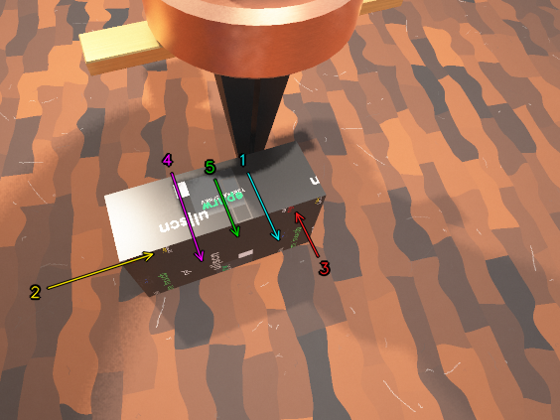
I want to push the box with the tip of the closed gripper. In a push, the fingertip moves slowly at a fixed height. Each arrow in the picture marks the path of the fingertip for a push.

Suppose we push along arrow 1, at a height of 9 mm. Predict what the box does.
It slides, and turns clockwise by about 35° (seen from above).
